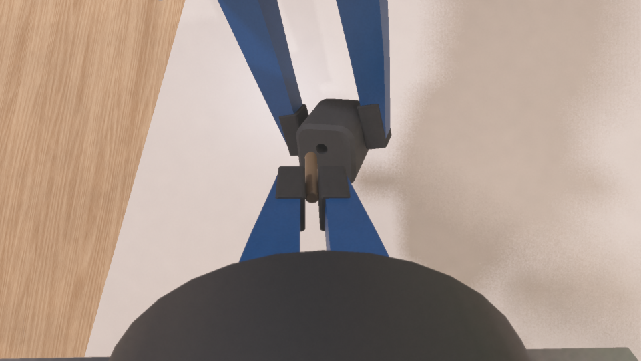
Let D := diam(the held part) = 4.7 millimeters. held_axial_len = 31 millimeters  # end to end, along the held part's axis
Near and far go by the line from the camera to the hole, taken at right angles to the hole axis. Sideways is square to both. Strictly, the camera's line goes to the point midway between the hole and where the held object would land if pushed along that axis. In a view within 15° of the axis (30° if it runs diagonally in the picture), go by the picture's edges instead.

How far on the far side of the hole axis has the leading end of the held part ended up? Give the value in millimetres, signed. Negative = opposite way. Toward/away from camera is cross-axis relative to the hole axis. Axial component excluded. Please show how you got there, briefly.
Leading end at (310, 156), hole at (321, 149)
Gap along the axis ≈ 12.2 mm
Pushed straight in, it lands at (320, 142)
Its miss has a component of 4.5 px nearer to the camera
Scale that way ≈ 2.0 px/mm
Offset = 4.5 / 2.0 = 2.2 mm
Final answer: -2.2
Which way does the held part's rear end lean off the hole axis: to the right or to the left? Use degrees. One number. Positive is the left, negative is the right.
-15
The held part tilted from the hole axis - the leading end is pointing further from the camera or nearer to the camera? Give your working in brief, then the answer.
Leading end at (310, 156)
30 mm back along its center line: (312, 197)
If it were straight, that would be at (282, 199)
The difference has a component of 14.5 px nearer to the camera
At about 2.24 px/mm, that's 14.5 / 2.24 = 6.5 mm
Its rear end leans asin(6.5 / 30) = 13° that way, so its leading end points further from the camera
Final answer: further
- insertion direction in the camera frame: [0.30, -0.52, 0.80]
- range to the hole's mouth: 18.8 cm
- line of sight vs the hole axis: 34°
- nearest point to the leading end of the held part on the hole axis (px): (312, 163)
